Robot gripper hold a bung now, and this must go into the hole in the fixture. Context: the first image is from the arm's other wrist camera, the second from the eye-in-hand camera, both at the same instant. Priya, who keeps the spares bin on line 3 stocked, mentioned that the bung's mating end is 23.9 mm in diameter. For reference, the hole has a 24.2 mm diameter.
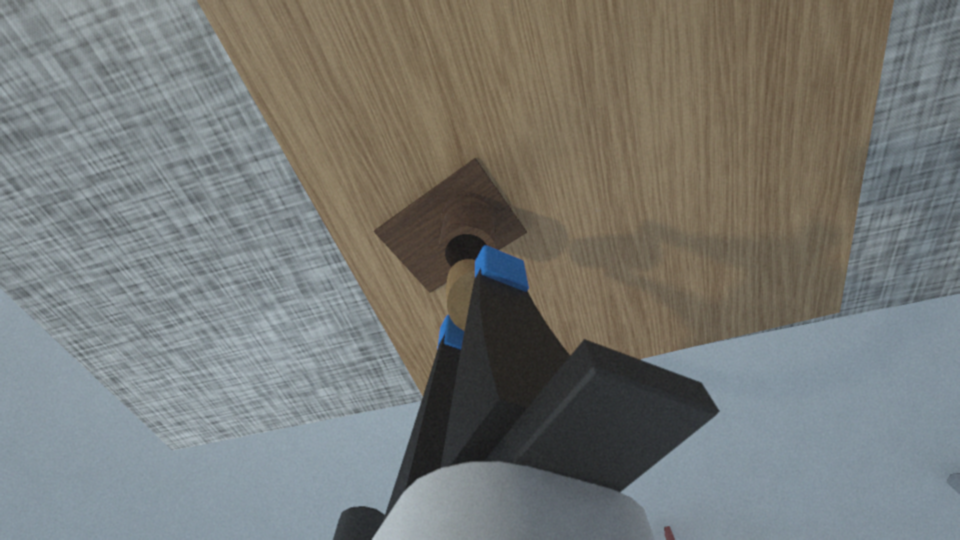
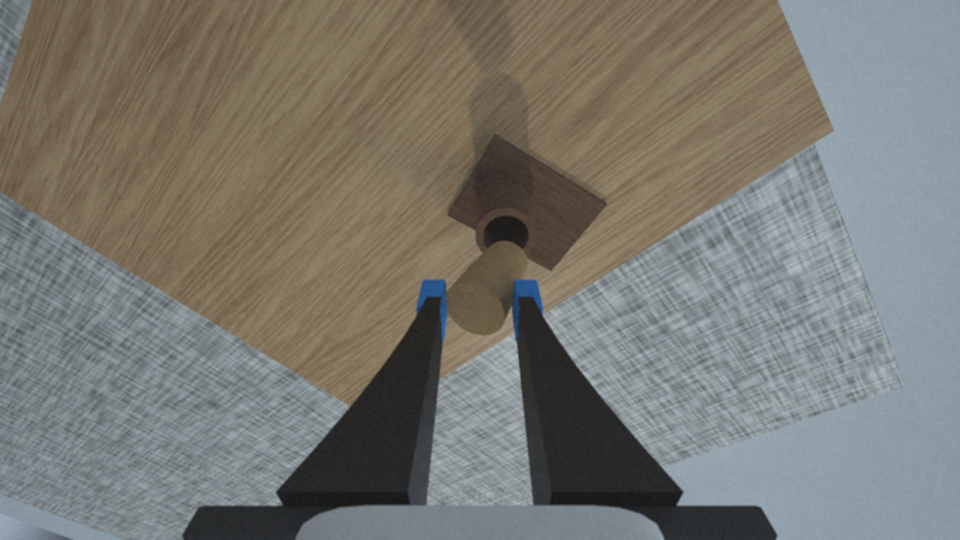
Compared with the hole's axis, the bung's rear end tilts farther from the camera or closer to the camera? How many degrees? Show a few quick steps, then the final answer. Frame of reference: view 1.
Tip at (468, 279)
10 mm back along its center line: (470, 284)
If it were straight, that would be at (467, 290)
The difference has a component of 5.8 px closer to the camera
At about 1.84 px/mm, that's 5.8 / 1.84 = 3.2 mm
Its rear end leans asin(3.2 / 10) = 19° that way, so its tip points farther from the camera
Answer: 19° closer
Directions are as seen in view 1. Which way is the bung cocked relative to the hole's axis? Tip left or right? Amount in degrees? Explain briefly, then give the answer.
Tip at (468, 279)
10 mm back along its center line: (470, 284)
If it were straight, that would be at (467, 290)
The difference has a component of 2.6 px right
At about 2.17 px/mm, that's 2.6 / 2.17 = 1.2 mm
Its rear end leans asin(1.2 / 10) = 7° that way, so its tip points left
Answer: 7° left
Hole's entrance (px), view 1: (467, 254)
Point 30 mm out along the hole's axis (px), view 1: (465, 282)
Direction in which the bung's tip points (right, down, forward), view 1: [-0.14, -0.19, 0.97]
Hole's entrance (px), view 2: (505, 236)
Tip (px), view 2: (506, 260)
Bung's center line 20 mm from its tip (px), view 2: (491, 282)
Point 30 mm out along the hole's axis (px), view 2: (506, 267)
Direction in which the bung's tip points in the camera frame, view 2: [0.38, -0.51, 0.77]
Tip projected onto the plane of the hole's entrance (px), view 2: (506, 234)
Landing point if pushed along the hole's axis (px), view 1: (469, 255)
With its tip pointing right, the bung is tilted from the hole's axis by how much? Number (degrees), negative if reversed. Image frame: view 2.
20
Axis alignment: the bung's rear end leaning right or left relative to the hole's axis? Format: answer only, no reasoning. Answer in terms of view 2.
Left
